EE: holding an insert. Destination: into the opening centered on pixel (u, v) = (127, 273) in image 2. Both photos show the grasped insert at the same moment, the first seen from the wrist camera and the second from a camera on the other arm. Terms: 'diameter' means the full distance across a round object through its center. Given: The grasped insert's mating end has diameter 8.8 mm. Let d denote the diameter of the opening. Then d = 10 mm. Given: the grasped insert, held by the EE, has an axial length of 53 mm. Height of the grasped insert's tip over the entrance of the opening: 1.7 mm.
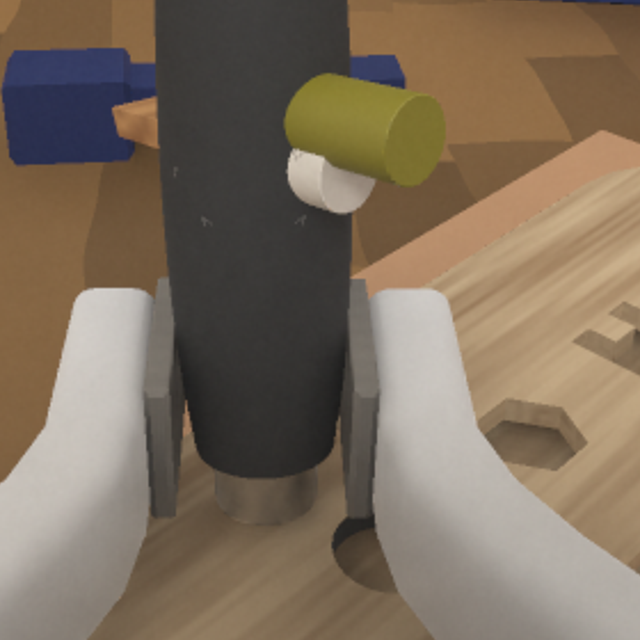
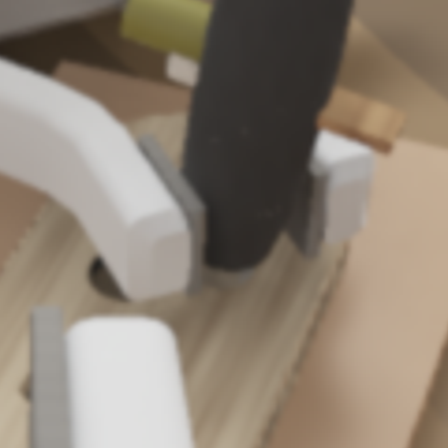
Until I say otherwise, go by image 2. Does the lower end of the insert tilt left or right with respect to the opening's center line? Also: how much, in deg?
left, 6°
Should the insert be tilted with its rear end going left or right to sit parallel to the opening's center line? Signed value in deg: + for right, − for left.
-6
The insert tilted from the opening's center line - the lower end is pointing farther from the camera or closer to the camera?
farther
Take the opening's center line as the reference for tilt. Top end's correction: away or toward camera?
away
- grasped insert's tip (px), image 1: x=266, y=497
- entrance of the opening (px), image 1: x=391, y=547
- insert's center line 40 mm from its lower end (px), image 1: x=252, y=32
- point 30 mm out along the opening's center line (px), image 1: x=417, y=243
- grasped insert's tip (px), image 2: x=219, y=261
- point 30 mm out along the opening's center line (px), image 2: x=129, y=77
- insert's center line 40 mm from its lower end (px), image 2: x=278, y=23
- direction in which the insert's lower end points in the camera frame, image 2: [-0.05, 0.61, 0.79]
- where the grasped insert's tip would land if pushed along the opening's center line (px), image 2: x=218, y=271
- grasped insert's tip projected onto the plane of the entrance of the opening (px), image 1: x=266, y=511
